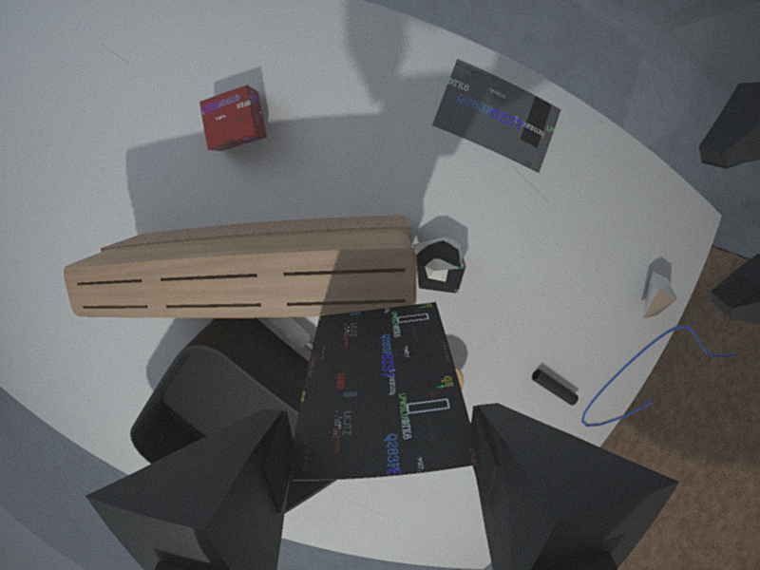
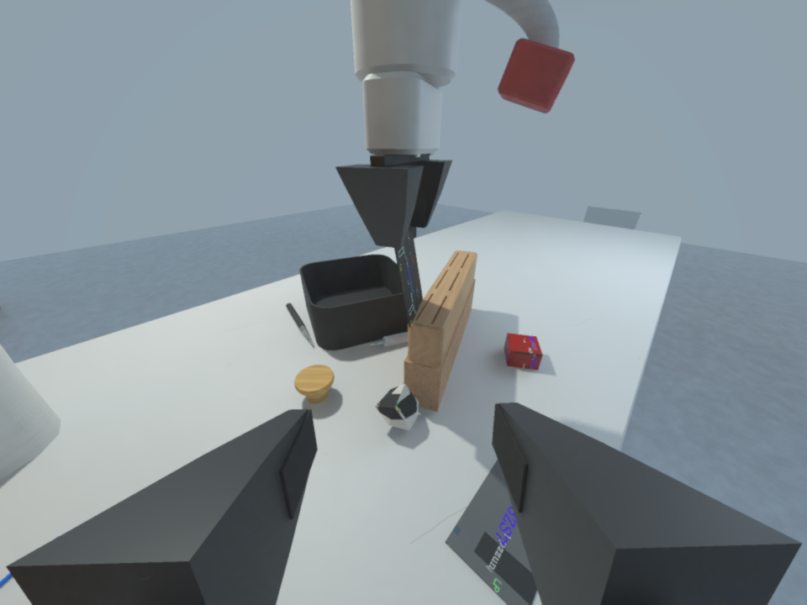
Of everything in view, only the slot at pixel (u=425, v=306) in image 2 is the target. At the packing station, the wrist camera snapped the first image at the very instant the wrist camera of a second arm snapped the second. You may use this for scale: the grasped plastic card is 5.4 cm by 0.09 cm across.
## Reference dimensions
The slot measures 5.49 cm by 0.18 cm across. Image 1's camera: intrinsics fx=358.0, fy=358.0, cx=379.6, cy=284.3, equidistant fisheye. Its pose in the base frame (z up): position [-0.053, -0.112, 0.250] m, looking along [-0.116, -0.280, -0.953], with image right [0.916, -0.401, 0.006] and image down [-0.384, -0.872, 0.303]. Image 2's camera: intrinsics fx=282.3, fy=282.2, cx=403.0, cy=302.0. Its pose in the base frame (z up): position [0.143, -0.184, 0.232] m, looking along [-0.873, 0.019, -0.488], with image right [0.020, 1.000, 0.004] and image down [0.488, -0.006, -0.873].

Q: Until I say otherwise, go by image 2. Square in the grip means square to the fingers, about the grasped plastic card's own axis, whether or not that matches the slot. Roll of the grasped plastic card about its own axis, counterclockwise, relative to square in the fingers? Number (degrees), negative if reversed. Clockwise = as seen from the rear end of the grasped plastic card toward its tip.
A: 6
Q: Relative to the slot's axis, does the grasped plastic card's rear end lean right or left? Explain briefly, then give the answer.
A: Tip at [416, 312]
50 mm back along its center line: [407, 260]
If it were straight, that would be at [418, 260]
The difference has a component of 10.5 px left
At about 1.2 px/mm, that's 10.5 / 1.2 = 8.8 mm
Its rear end leans asin(8.8 / 50) = 10° that way, so its tip points right
Final answer: Left
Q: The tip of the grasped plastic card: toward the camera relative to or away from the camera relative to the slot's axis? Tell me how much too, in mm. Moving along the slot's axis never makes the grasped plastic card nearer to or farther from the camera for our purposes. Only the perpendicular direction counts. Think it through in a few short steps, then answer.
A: Image 2: tip at [416, 312], slot at [425, 306]
Image 1: tip at [377, 309], slot at [345, 302]
Let g be the gap along the axis, d the offset away from image 2's camera, and s the offset to the right in image 2
s ≈ -7.5 mm
In image 2 it looks -6.0 mm out along the axis: 0.87 g + 0.5 d + 0.01 s = -6.0
In image 1 it looks 14.9 mm across the axis (right is positive): -0.84 d - 0.54 s = 14.9
Solving: g = 0.6 mm, d = -12.9 mm
Final answer: Toward, 12.9 mm
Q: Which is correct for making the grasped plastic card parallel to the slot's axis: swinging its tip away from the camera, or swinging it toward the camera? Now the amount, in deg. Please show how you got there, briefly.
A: If it were straight, the grasped plastic card would be seen about 59° from end-on
It's seen about 62° from end-on
Its rear end leans 62 - 59 = 3° away from the camera, so its tip points toward the camera
Final answer: Away, 3°
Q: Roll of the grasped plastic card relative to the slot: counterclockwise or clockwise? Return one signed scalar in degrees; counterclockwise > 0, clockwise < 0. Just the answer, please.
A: 6
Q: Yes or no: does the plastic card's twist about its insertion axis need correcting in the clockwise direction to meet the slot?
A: Yes
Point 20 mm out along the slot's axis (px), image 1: [341, 320]
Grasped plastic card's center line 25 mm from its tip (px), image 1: [378, 342]
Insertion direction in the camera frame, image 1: [-0.01, -0.30, 0.95]
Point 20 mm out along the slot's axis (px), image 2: [425, 287]
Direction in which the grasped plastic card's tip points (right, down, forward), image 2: [0.17, 0.89, 0.43]
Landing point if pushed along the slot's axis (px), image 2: [416, 312]
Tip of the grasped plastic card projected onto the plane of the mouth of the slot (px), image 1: [377, 309]
